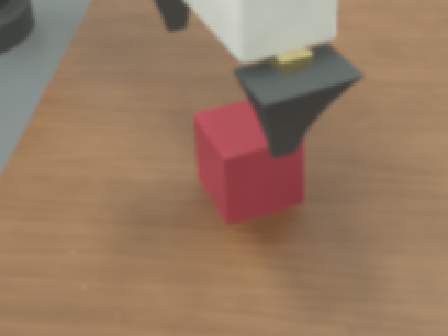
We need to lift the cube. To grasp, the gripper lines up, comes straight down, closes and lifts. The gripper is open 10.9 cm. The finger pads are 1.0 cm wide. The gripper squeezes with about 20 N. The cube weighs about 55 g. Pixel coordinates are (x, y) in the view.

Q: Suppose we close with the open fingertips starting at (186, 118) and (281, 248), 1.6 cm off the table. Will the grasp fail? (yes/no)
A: no
